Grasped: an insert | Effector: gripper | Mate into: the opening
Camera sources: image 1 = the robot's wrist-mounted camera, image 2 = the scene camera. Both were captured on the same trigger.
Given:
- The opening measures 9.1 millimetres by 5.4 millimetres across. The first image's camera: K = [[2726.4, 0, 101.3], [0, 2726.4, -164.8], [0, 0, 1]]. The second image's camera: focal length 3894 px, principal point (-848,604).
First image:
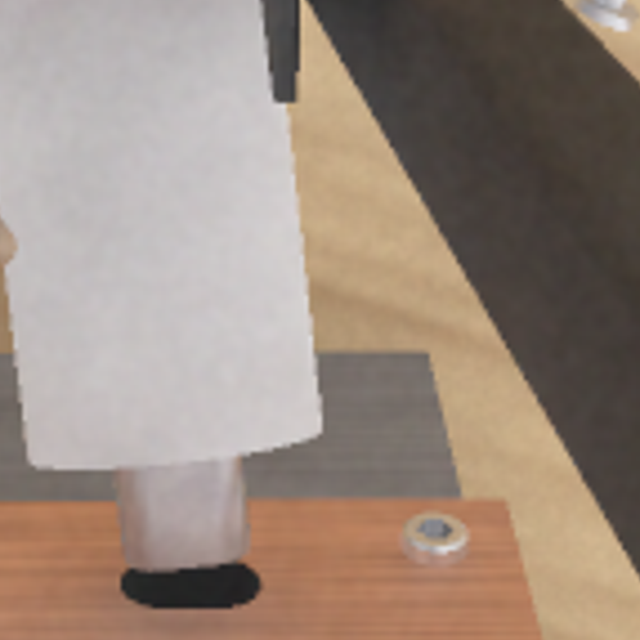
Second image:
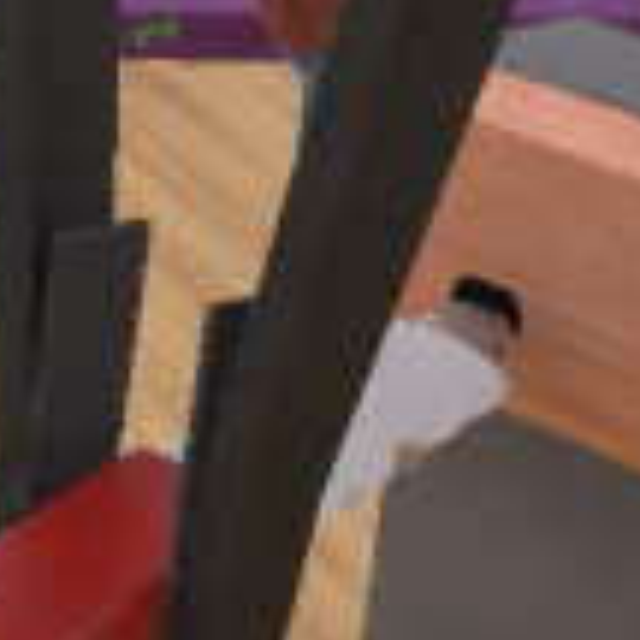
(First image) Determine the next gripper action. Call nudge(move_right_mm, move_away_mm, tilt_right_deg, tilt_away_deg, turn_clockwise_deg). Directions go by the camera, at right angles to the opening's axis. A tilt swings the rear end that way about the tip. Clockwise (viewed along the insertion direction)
nudge(0.2, -1.6, 7, -14, -1)
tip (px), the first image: (188,555)
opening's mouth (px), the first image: (190,583)
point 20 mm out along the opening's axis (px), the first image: (194,307)
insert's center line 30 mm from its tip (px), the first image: (134,100)
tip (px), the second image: (477,325)
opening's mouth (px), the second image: (486,307)
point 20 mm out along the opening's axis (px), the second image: (332,346)
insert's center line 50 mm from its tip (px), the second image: (122,565)
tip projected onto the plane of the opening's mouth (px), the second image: (484,324)
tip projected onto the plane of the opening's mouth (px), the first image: (188,568)
